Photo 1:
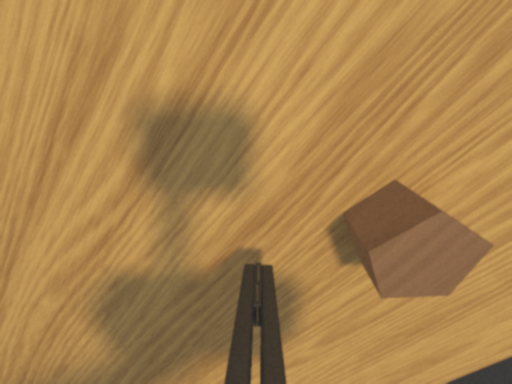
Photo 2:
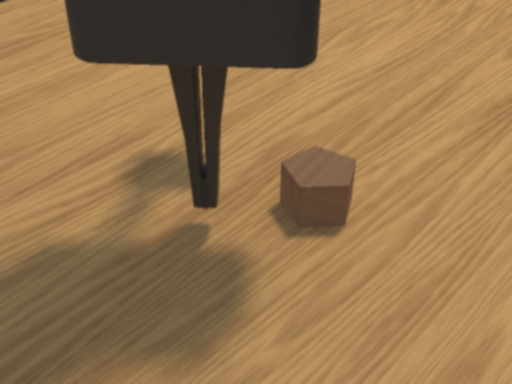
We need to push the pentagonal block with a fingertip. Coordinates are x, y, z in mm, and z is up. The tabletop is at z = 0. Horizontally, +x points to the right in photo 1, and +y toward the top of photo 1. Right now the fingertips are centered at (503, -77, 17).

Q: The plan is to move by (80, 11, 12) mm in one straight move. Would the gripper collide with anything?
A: Yes

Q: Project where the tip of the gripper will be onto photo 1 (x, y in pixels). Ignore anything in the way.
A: (453, 280)

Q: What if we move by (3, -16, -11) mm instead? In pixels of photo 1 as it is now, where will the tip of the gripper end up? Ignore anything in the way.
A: (264, 278)

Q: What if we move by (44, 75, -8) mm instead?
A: (381, 108)
